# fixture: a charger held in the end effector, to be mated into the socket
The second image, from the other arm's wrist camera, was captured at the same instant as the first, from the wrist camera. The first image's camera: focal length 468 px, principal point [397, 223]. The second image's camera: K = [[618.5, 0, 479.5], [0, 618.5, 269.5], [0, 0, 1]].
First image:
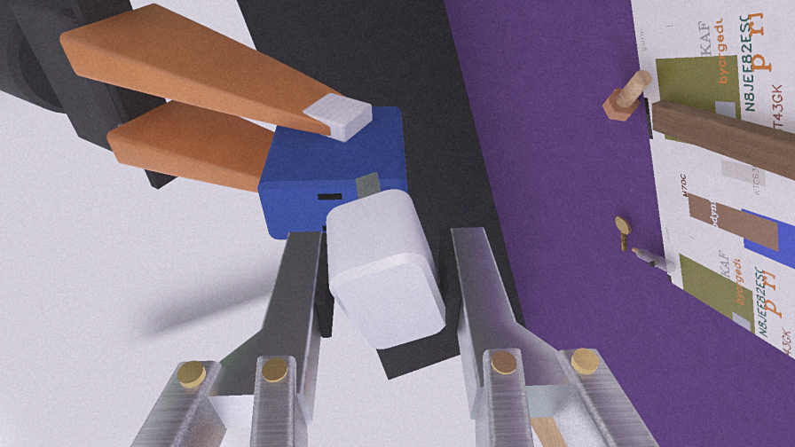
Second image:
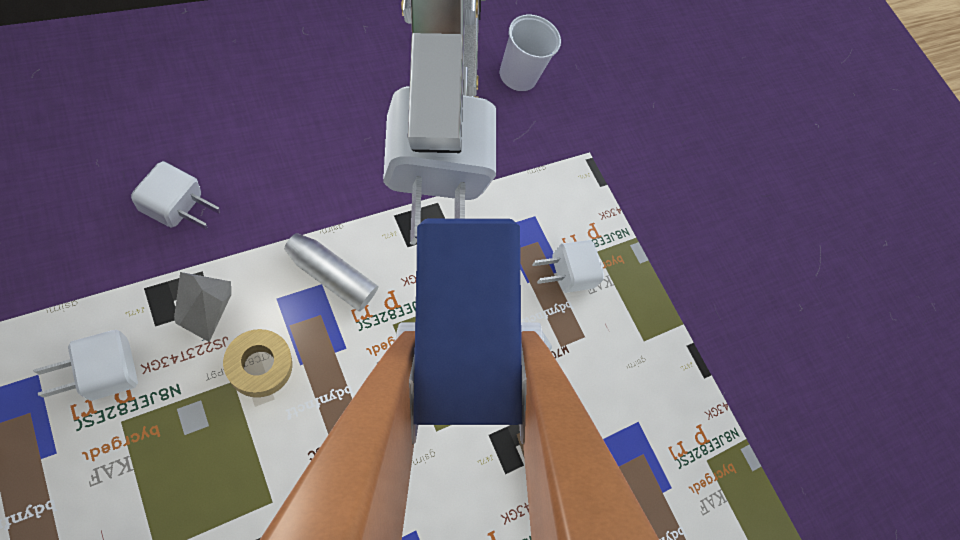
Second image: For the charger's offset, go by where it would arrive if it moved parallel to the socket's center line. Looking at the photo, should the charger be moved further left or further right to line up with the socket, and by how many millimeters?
Further right, 8.3 mm

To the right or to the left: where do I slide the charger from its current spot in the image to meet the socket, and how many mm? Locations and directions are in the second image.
To the right, 8.3 mm

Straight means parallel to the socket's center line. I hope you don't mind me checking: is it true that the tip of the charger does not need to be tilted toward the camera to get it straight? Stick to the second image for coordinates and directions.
Yes

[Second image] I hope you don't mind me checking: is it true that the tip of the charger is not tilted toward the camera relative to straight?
No

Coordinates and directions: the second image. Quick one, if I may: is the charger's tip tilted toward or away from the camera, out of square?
Toward

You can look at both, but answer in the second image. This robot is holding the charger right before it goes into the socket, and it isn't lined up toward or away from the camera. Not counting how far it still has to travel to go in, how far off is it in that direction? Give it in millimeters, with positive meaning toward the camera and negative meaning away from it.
-13.6 mm

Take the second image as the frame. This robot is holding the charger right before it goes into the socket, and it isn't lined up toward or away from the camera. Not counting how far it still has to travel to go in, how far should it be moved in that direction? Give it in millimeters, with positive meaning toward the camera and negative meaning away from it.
+13.6 mm

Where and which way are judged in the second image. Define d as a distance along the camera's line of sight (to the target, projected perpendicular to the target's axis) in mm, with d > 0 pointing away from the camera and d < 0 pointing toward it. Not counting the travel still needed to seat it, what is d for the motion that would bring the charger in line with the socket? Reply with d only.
-13.6
